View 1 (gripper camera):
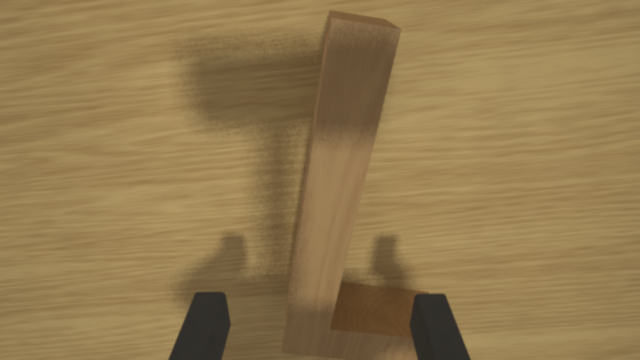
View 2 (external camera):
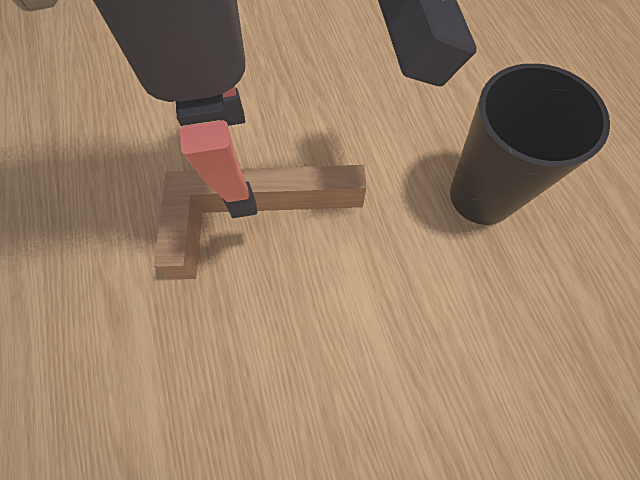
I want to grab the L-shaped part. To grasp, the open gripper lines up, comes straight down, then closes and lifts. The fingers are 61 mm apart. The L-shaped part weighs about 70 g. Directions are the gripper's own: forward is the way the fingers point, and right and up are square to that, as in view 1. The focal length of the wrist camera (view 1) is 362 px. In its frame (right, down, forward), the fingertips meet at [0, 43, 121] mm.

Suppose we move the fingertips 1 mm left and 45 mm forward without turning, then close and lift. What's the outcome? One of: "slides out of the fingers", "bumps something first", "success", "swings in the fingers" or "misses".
success

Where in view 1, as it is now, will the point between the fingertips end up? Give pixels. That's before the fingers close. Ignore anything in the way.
[317, 229]

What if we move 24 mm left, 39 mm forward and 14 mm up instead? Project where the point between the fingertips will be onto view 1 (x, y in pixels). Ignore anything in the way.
[262, 209]

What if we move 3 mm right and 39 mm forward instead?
[327, 237]
